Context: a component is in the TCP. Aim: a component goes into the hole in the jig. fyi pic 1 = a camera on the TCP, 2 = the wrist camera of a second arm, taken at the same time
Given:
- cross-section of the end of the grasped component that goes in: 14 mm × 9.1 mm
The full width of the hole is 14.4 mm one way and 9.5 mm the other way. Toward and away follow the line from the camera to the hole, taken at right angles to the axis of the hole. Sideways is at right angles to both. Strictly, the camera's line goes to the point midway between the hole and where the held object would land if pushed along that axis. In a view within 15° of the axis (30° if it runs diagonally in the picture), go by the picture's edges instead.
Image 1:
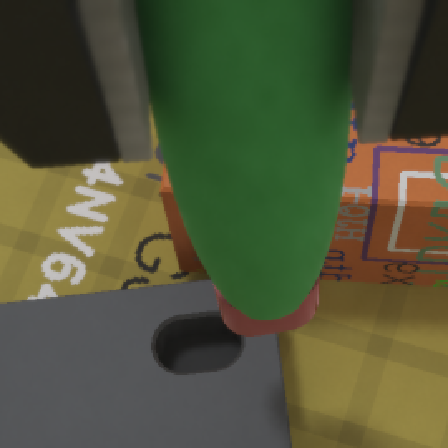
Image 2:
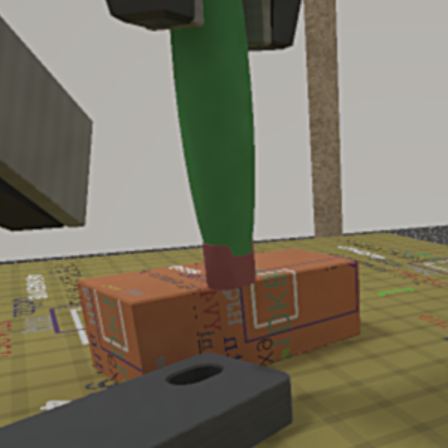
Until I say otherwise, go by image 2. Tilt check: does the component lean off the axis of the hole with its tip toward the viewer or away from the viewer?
away
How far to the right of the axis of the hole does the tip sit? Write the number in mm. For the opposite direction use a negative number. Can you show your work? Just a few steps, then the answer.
Tip at (232, 283), hole at (195, 373)
Gap along the axis ≈ 22.3 mm
Pushed straight in, it lands at (240, 362)
Its miss has a component of 45.7 px to the right
Scale that way ≈ 3.93 px/mm
Offset = 45.7 / 3.93 = 11.6 mm
Answer: 11.6
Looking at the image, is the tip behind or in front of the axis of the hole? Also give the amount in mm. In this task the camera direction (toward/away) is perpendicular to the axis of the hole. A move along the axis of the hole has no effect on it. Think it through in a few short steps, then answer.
Image 2: tip at (232, 283), hole at (195, 373)
Image 1: tip at (269, 304), hole at (197, 342)
Let g be the gap along the axis, d the offset away from image 2's camera, and s the offset to the right in image 2
s ≈ 11.6 mm
In image 2 it looks 22.1 mm out along the axis: 0.93 g + 0.36 d - 0.02 s = 22.1
In image 1 it looks 11.0 mm across the axis (right is positive): 0.73 d + 0.68 s = 11.0
Solving: g = 22.4 mm, d = 4.3 mm
Answer: 4.3 mm behind
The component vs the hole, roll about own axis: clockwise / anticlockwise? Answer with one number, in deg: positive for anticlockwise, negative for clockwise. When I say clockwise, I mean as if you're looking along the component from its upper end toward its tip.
4
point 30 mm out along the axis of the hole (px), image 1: (178, 264)
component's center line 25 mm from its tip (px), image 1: (262, 227)
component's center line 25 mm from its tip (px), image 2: (223, 184)
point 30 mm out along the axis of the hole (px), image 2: (180, 259)
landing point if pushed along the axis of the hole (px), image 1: (270, 357)
